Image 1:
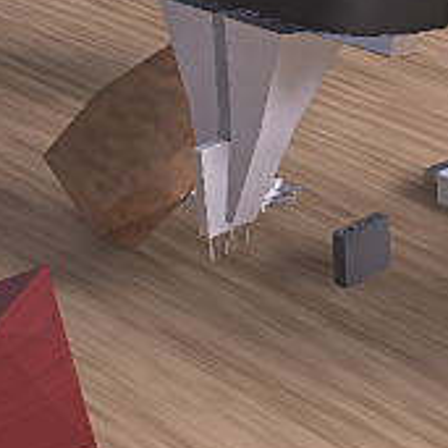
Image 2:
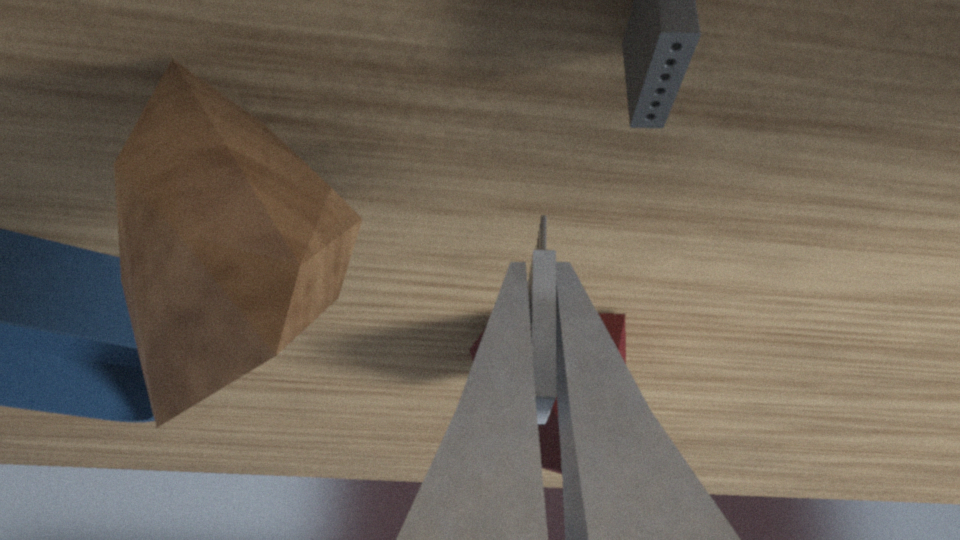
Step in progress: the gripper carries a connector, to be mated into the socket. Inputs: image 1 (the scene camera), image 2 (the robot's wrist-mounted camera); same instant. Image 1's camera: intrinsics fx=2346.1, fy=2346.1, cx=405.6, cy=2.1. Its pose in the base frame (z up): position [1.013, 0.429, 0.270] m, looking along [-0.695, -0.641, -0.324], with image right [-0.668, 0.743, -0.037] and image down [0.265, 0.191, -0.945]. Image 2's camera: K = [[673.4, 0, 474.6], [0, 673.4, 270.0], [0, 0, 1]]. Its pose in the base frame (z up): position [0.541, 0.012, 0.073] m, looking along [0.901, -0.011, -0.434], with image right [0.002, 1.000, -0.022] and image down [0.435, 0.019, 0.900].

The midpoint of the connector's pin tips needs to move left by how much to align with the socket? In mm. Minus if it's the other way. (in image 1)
-34.2
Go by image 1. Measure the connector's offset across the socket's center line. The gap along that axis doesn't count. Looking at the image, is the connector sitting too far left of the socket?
Yes
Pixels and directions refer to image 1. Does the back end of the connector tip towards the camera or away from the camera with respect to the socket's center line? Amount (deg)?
Away, 1°
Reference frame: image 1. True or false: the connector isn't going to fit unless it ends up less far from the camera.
False
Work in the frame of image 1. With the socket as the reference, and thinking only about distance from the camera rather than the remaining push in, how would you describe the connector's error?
Closer to the camera than the target
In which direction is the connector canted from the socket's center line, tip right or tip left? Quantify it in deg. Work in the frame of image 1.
Right, 1°
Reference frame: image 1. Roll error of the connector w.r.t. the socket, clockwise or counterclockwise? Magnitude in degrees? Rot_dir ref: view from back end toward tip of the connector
0°
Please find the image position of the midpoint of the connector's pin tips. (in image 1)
(230, 251)
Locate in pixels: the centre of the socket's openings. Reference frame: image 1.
(360, 224)
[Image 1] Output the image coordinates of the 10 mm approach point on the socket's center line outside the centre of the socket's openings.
(358, 189)
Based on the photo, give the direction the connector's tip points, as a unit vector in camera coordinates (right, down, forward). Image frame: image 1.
[0.06, 0.95, 0.31]
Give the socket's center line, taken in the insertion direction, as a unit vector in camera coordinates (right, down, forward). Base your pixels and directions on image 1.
[0.04, 0.95, 0.32]
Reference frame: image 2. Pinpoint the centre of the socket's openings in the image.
(662, 84)
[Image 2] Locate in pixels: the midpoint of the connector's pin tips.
(540, 235)
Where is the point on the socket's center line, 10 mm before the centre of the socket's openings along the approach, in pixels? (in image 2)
(670, 150)
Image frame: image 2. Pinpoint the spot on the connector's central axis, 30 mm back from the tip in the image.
(538, 408)
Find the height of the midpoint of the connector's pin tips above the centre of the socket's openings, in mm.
2.0 mm
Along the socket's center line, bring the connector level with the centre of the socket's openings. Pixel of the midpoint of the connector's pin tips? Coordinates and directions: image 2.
(540, 225)
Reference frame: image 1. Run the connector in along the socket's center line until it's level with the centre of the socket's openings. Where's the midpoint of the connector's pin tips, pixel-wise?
(230, 258)
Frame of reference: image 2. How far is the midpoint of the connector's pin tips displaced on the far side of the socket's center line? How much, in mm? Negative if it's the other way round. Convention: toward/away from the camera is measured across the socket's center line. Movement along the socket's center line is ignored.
32.9
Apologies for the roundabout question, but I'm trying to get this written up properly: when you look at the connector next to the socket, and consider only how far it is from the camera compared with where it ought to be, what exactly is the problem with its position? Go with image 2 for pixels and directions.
It's too far from the camera
